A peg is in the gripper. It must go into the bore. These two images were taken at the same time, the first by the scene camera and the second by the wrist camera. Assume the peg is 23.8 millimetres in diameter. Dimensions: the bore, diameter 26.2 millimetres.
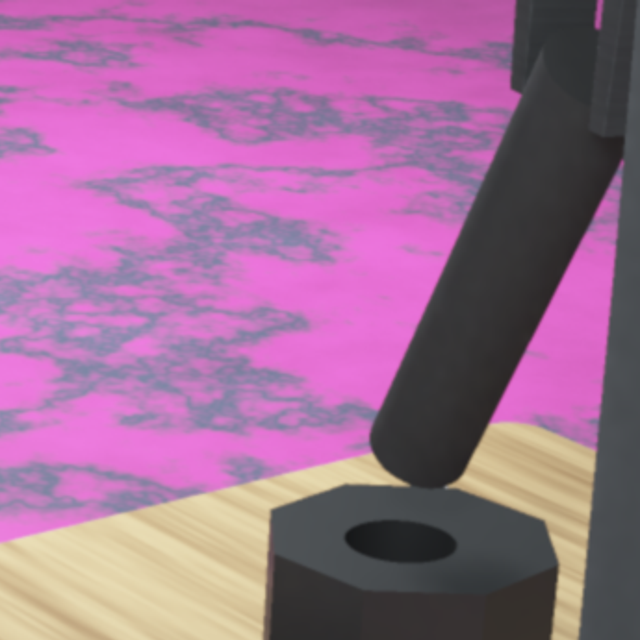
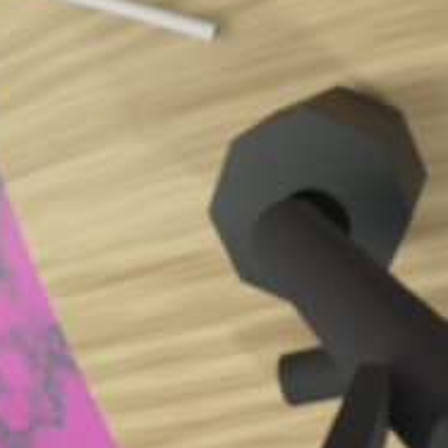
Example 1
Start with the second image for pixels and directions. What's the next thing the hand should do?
Swing the peg's tail end 31° left, pivoting on its tip. Shift the peg 1.9 mm right and 4.0 mm down in the image. Then push it straight in.
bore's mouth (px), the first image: [400, 541]
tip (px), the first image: [419, 447]
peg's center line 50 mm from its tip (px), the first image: [489, 301]
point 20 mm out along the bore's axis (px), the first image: [407, 459]
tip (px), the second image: [288, 236]
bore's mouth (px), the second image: [312, 226]
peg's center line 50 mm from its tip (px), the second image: [347, 298]
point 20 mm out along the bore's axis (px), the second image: [297, 247]
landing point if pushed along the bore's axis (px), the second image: [305, 214]
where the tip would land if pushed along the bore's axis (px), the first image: [411, 536]
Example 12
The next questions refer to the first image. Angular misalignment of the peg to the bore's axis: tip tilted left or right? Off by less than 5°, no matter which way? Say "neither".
left
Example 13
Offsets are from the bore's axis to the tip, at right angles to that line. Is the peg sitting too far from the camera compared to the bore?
Yes
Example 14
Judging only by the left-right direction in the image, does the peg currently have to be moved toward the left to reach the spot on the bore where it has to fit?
Yes
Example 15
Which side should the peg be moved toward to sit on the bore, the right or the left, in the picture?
left
